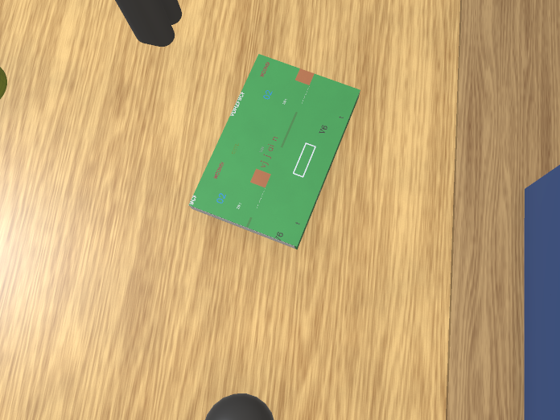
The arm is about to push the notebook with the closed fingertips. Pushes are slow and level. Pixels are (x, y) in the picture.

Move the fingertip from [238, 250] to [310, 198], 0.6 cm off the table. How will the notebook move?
It slides, and turns counterclockwise by about 25° (seen from above).
